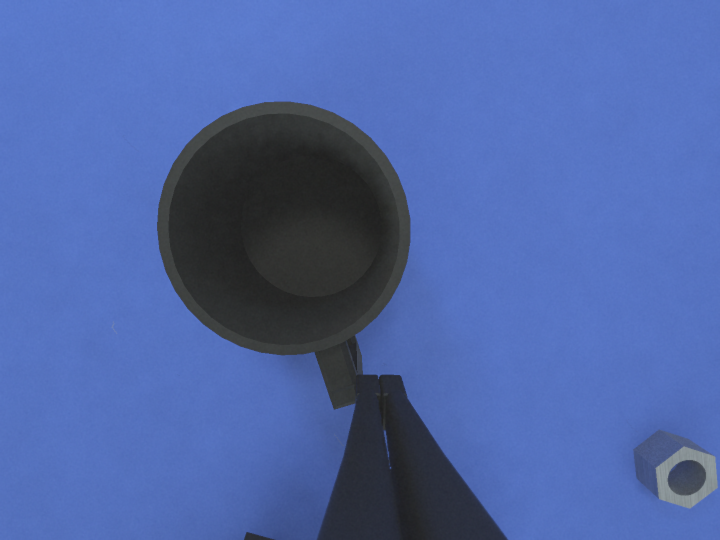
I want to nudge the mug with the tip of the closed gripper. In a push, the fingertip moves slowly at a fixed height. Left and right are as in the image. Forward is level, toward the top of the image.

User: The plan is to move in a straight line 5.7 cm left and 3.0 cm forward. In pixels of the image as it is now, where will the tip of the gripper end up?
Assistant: (213, 308)

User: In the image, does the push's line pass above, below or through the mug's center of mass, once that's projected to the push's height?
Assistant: Below it

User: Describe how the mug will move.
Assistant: It slides, and turns clockwise by about 35° (seen from above).

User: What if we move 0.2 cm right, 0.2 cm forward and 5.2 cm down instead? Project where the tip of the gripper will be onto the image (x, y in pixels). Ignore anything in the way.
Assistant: (375, 340)

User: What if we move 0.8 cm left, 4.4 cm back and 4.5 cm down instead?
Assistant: (355, 435)
